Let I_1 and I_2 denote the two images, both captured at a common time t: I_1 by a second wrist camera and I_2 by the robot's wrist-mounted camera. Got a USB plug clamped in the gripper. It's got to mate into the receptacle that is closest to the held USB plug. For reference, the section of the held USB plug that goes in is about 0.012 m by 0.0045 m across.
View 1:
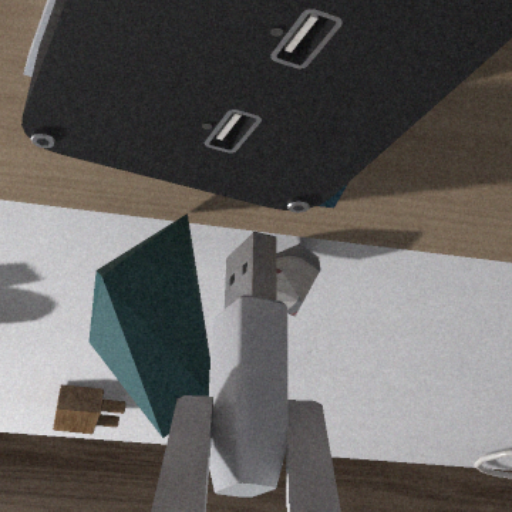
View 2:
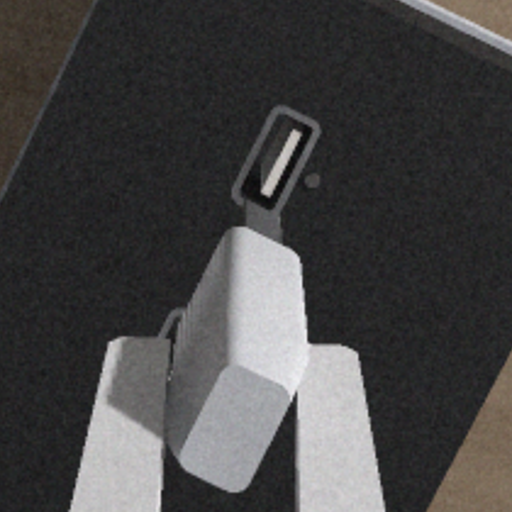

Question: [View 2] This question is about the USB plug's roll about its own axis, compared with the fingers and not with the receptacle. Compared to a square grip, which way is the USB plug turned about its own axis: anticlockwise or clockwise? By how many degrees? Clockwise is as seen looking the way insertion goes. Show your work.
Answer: Across its leading end, its midline runs from [221, 244] to [257, 262]
Square in the fingers, that would run from [219, 252] to [259, 254]
So it's rolled about 24° clockwise
=> clockwise, 24°

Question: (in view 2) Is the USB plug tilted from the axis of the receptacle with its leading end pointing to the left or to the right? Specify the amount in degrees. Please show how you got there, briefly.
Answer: Leading end at [239, 253]
30 mm back along its center line: [236, 375]
If it were straight, that would be at [237, 375]
The difference has a component of 1.1 px to the left
At about 11.09 px/mm, that's 1.1 / 11.09 = 0.1 mm
Its back end leans asin(0.1 / 30) = 0° that way
=> 0°

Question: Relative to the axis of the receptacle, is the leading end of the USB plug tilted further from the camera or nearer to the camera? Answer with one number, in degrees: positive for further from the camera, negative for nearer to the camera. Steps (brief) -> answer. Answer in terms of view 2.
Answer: If it were straight, the USB plug would be seen about 21° from end-on
It's seen about 21° from end-on
Its back end leans 21 - 21 = 0°
=> 0

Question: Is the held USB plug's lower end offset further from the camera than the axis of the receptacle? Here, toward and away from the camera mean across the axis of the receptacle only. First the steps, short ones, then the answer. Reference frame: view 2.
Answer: View 2: leading end at [239, 253], receptacle at [275, 162]
View 1: leading end at [251, 247], receptacle at [232, 131]
Let g be the gap along the axis, d the offset away from view 2's camera, and s the offset to the right in view 2
s ≈ -4.6 mm
In view 2 it looks 9.9 mm out along the axis: 0.29 g + 0.96 d + 0.04 s = 9.9
In view 1 it looks 20.2 mm out along the axis: 0.82 g - 0.57 d + 0.05 s = 20.2
Solving: g = 26.6 mm, d = 2.5 mm
=> yes
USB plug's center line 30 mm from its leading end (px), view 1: [246, 422]
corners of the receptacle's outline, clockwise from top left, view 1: [233, 111], [257, 118], [231, 150], [208, 144]
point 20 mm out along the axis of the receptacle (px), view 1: [227, 220]
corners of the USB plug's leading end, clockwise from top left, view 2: [245, 198], [281, 216], [234, 308], [198, 291]
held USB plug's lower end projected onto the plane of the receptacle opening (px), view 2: [241, 180]
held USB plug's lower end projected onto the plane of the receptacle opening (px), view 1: [254, 124]
